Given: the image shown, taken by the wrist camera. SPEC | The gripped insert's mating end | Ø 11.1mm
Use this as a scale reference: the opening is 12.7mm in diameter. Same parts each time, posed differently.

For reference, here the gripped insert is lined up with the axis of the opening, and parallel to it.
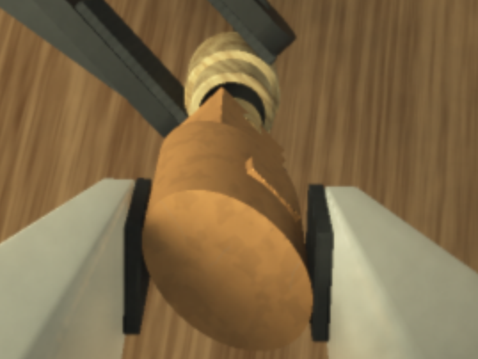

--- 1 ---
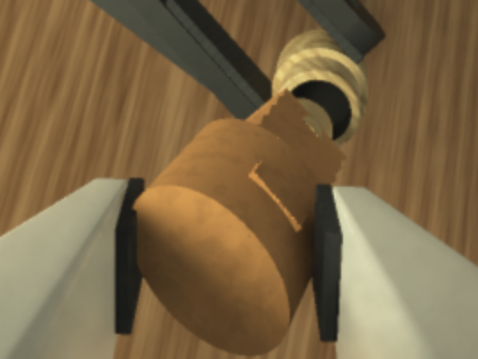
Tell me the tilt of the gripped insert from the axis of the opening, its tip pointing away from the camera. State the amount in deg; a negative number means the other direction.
-2
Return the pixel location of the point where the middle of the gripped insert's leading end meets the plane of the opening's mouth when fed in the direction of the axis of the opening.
(307, 110)
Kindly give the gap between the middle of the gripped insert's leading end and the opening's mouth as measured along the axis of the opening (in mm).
6 mm

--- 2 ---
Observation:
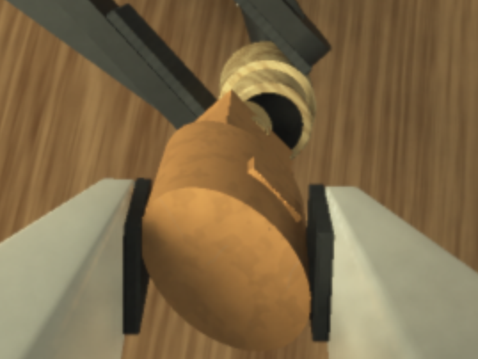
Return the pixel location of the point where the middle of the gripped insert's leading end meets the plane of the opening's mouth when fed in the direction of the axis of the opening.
(241, 123)
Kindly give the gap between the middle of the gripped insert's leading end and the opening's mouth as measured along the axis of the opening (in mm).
0 mm

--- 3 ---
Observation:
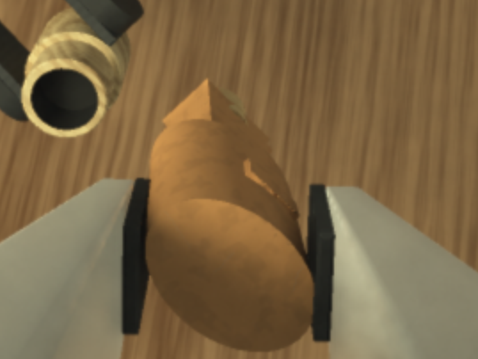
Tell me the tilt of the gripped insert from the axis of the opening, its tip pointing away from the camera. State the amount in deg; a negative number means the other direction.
5
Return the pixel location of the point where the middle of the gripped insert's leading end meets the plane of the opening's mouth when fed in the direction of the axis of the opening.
(214, 107)
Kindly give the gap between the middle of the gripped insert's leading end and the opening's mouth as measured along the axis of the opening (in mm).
1 mm

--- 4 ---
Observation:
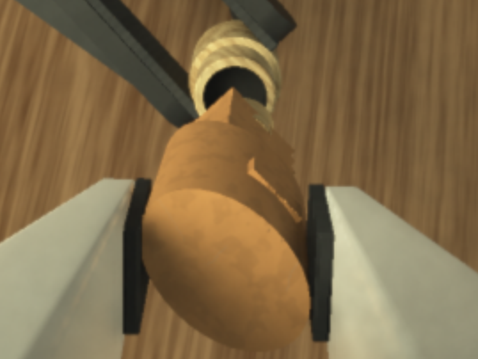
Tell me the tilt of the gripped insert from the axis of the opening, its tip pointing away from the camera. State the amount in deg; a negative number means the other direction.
-1
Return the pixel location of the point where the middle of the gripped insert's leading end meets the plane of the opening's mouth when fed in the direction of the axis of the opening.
(243, 102)
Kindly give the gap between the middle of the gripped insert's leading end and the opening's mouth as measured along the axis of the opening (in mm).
11 mm

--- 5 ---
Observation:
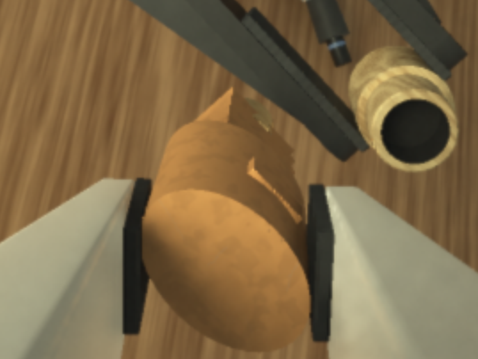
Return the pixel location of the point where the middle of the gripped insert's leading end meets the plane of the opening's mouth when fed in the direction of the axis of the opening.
(243, 120)
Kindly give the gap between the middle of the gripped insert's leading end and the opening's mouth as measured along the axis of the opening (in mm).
0 mm

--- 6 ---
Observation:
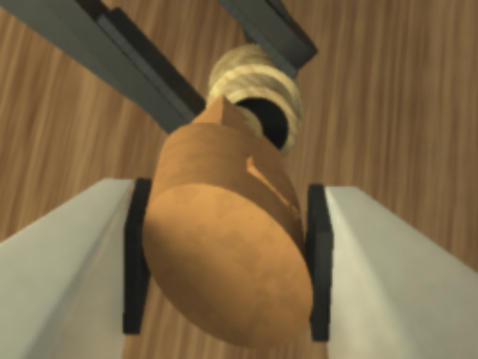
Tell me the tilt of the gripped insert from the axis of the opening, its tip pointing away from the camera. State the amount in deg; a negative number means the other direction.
2
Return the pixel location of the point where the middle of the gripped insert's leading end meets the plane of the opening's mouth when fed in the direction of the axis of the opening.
(232, 124)
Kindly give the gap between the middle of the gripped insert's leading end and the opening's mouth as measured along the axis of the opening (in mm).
3 mm

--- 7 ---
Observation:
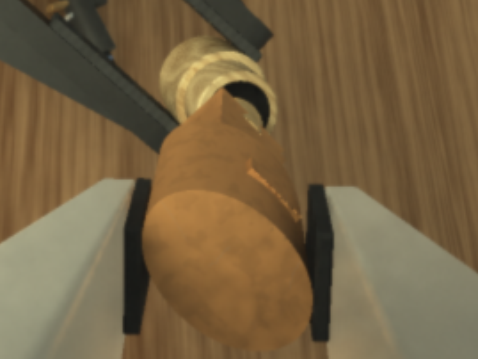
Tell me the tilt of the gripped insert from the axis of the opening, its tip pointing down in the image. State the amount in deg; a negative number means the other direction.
-2
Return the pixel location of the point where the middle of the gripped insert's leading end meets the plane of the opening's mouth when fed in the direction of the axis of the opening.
(229, 119)
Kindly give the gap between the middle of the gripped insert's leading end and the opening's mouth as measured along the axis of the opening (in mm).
1 mm
